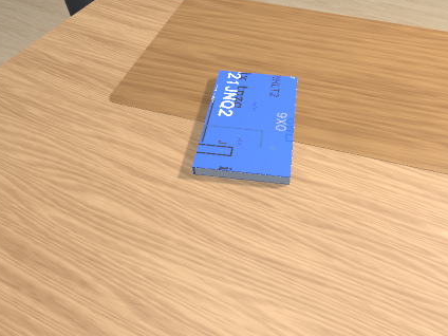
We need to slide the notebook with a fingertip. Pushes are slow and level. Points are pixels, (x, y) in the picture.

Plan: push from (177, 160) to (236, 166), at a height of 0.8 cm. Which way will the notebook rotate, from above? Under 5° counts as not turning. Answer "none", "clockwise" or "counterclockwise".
counterclockwise
